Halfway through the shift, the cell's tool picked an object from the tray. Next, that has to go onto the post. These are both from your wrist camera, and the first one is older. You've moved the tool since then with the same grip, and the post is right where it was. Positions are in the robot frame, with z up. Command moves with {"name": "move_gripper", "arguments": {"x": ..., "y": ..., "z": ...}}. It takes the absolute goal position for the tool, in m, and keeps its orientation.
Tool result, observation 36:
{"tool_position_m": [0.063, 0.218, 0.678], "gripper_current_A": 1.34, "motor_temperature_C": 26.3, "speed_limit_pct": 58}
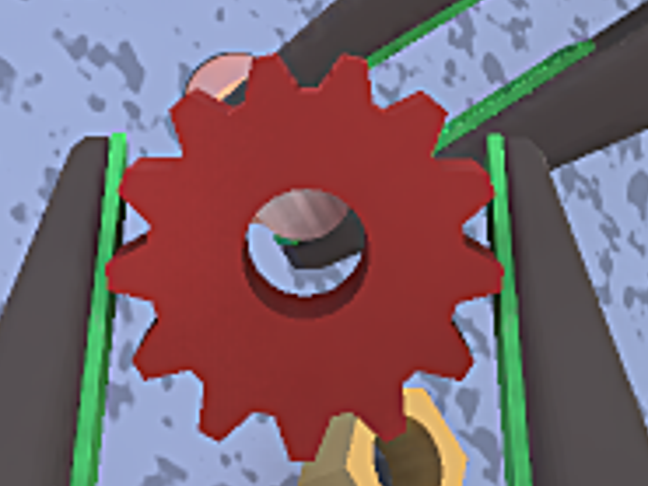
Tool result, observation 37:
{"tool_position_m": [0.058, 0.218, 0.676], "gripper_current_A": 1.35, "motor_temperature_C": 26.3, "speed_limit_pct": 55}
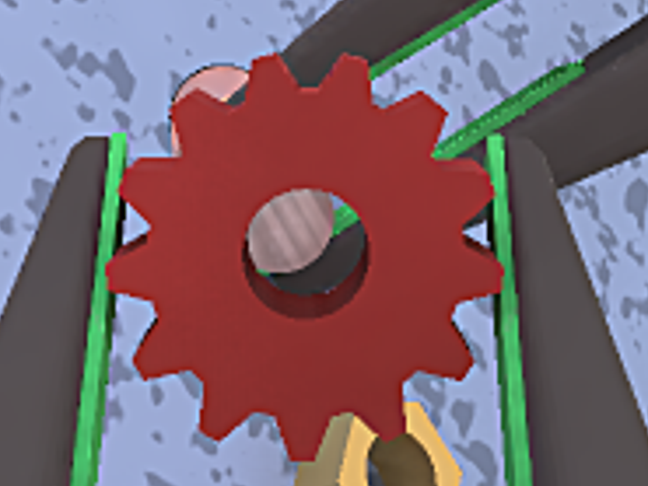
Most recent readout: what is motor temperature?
26.3 C

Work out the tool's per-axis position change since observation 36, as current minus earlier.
[-0.005, 0.000, -0.002]

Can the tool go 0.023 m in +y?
{"name": "move_gripper", "arguments": {"x": 0.058, "y": 0.241, "z": 0.676}}
